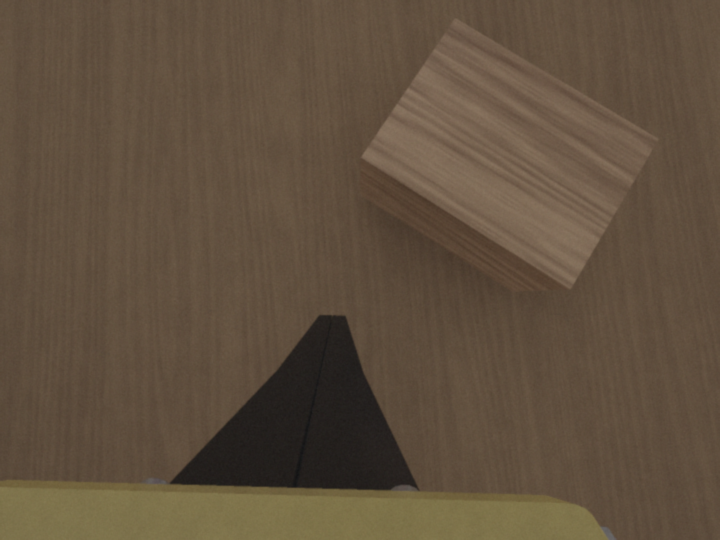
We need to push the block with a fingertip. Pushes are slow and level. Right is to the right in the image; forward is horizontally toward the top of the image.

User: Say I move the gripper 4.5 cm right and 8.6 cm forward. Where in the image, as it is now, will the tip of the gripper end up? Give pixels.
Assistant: (440, 124)

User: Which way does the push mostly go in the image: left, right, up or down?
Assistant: up

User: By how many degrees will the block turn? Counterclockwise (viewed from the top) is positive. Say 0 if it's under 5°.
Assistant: -43

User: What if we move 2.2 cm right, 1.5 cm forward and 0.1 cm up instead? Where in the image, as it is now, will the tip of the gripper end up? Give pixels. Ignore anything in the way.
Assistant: (386, 292)

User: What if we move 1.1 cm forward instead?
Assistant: (332, 303)
